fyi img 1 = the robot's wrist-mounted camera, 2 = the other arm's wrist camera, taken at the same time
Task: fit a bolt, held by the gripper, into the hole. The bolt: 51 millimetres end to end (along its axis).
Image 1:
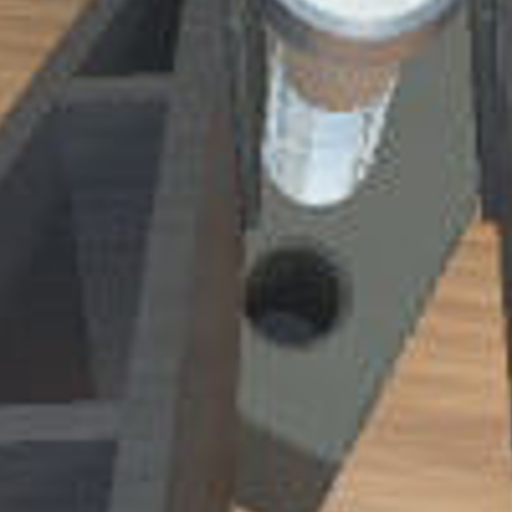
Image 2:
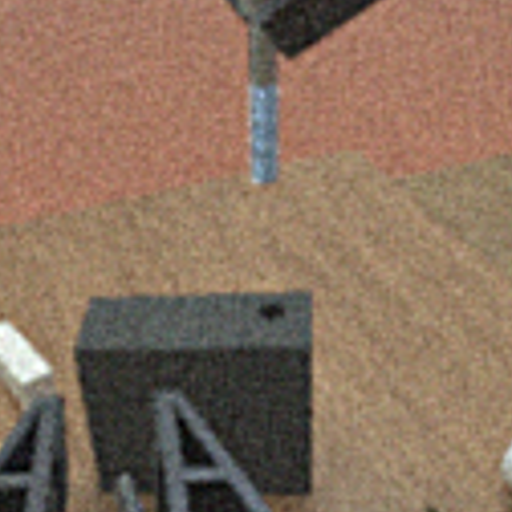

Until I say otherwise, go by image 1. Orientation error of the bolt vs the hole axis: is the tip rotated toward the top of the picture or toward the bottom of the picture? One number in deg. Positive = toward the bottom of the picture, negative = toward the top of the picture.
-1.0
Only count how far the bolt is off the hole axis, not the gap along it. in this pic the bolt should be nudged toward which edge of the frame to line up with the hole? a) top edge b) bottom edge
b
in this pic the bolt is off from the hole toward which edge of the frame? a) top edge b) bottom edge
a
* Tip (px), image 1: [316, 155]
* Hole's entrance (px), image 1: [292, 294]
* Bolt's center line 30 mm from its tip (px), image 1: [341, 37]
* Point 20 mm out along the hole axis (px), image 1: [302, 244]
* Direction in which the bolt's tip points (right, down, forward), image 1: [-0.09, 0.34, 0.94]
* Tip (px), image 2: [264, 178]
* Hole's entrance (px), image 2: [272, 310]
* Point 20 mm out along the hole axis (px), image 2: [271, 252]
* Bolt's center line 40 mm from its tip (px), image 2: [263, 27]
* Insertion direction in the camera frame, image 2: [0.12, 0.77, 0.62]
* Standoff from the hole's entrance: 43 mm
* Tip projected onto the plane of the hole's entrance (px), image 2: [268, 311]
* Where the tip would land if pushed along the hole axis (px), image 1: [291, 279]
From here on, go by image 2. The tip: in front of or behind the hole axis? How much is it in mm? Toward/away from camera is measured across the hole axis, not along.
In front, 1 mm
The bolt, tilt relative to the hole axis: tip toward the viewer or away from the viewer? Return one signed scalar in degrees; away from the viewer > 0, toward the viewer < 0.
-0.4
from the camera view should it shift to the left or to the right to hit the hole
to the right
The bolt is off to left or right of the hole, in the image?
Left
